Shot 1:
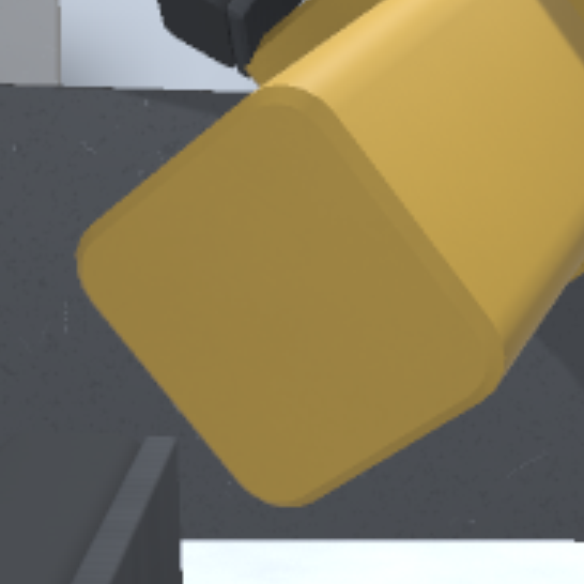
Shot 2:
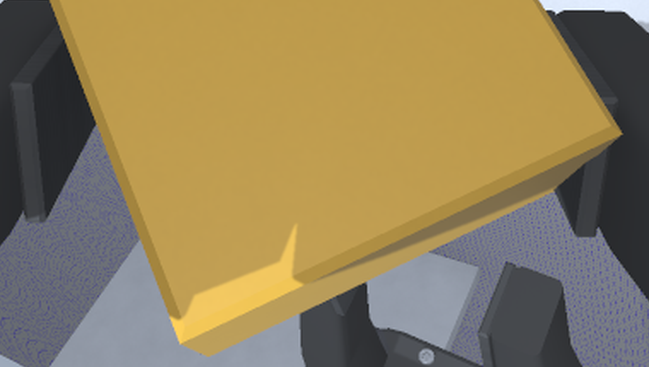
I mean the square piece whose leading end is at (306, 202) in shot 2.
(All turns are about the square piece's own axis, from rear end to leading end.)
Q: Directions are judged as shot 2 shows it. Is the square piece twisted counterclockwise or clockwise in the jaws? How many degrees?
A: counterclockwise, 26°
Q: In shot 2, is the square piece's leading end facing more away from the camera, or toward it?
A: away
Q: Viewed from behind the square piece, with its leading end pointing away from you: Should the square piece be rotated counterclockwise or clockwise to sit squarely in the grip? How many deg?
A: clockwise, 26°
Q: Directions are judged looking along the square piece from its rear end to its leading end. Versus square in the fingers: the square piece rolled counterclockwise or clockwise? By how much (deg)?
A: counterclockwise, 26°
